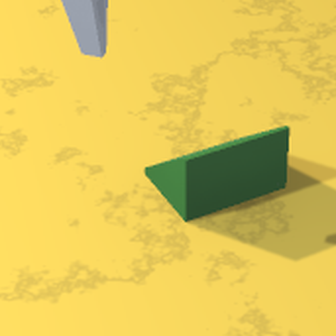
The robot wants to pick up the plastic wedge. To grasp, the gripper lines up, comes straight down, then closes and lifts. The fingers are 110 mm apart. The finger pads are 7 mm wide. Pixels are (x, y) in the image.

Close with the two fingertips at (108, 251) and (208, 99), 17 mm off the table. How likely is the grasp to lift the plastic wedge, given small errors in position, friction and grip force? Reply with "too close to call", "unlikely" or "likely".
unlikely
